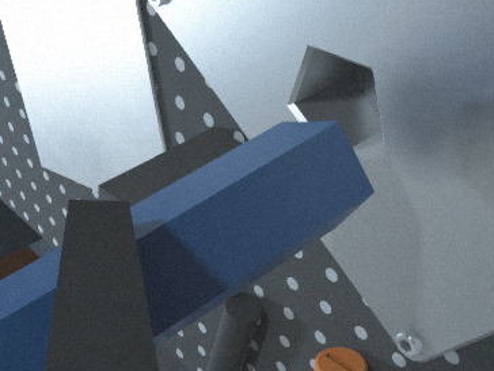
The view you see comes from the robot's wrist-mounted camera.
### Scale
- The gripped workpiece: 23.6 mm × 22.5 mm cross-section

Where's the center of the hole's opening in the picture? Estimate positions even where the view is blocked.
[335, 107]
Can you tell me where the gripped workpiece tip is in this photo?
[324, 168]
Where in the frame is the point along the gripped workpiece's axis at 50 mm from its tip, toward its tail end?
[125, 291]
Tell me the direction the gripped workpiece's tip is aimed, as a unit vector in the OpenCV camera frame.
[0.79, -0.47, 0.40]
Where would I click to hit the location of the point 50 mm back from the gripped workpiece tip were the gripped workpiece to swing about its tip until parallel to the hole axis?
[120, 285]
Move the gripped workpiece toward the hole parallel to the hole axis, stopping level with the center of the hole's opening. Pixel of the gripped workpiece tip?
[371, 141]
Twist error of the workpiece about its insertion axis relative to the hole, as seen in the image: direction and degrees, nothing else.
counterclockwise 21°
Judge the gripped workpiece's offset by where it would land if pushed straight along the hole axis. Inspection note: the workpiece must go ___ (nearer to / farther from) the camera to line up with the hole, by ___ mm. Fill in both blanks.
Farther from, 4.2 mm
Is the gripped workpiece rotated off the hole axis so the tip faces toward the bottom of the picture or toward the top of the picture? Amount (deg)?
up, 1°
